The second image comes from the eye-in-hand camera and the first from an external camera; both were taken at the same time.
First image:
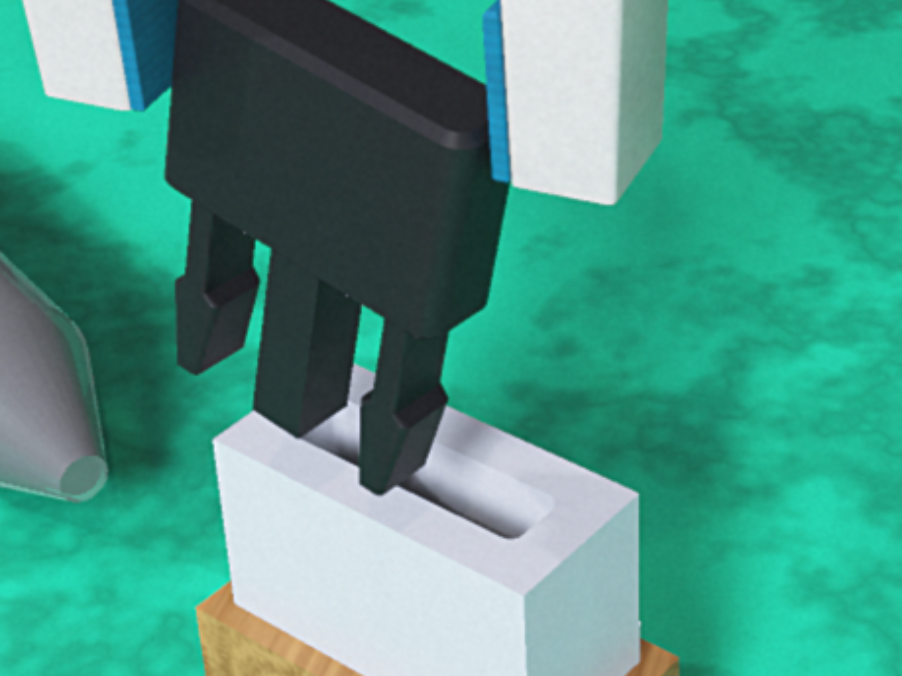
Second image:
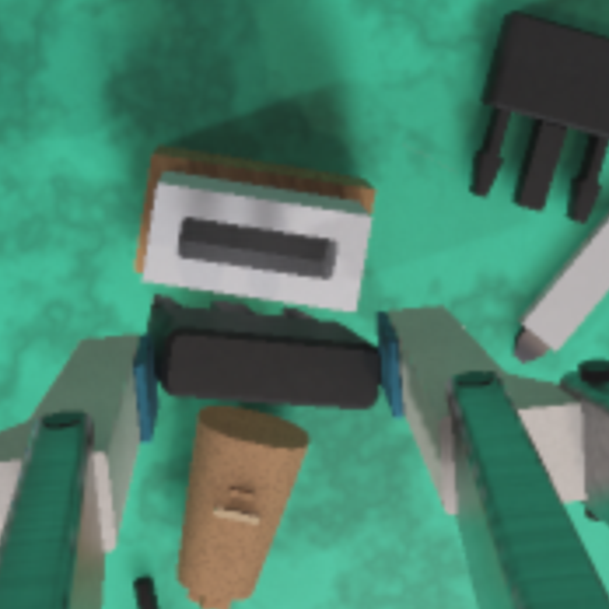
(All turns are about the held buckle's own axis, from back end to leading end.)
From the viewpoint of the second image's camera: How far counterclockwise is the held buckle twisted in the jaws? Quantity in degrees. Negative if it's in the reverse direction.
-13
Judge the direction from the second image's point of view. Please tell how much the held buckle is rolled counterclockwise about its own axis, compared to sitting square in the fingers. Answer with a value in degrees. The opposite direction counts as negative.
-13
